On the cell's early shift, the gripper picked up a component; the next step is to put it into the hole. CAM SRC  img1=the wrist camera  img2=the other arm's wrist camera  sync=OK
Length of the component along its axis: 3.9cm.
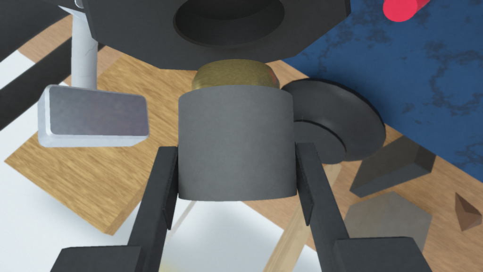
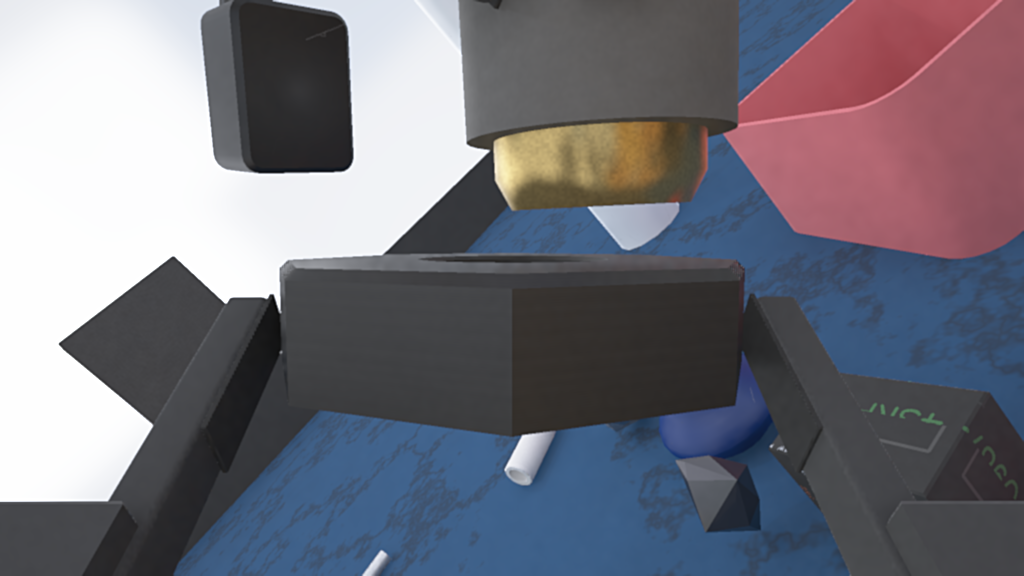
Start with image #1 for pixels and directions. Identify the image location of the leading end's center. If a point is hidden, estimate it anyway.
x=235, y=73

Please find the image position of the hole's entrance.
x=230, y=24

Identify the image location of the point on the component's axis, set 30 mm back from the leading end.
x=237, y=164

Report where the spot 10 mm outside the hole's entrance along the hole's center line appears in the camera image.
x=233, y=59

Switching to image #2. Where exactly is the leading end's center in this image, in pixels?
x=599, y=206

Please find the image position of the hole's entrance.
x=512, y=258

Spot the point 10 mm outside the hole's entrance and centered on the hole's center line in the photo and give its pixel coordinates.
x=512, y=196

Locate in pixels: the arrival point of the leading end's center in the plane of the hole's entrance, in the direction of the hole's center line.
x=599, y=261

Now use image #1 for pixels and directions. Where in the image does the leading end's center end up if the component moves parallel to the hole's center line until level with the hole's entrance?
x=233, y=50

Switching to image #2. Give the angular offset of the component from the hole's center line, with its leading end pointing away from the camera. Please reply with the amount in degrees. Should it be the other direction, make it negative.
3

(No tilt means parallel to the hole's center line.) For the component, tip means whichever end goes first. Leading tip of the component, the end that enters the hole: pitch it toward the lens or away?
Toward the lens

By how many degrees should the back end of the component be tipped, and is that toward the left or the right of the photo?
3°, toward the right.

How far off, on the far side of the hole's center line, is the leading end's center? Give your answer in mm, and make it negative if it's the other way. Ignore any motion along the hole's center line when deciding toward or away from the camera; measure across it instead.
-11.8

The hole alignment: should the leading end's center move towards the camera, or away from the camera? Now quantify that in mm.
away, 11.8 mm
